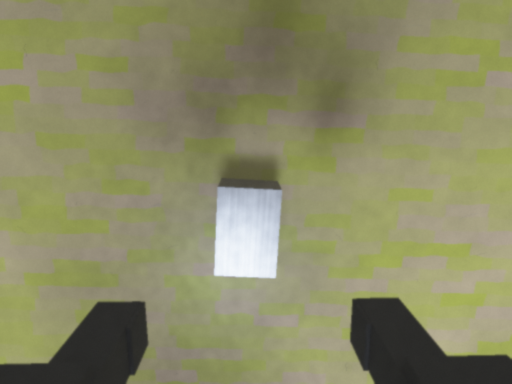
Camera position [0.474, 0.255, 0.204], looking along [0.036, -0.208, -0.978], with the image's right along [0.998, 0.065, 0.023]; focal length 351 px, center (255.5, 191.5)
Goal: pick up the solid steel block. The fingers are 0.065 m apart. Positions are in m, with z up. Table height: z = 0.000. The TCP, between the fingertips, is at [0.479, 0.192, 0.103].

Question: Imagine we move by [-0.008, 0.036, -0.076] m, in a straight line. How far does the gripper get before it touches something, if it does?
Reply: All the way

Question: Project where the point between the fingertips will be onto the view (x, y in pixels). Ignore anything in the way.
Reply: [237, 171]

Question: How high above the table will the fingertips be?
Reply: 0.027 m

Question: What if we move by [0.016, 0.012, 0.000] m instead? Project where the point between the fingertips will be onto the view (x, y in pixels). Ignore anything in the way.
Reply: [303, 288]

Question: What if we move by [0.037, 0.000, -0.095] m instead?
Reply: [311, 232]
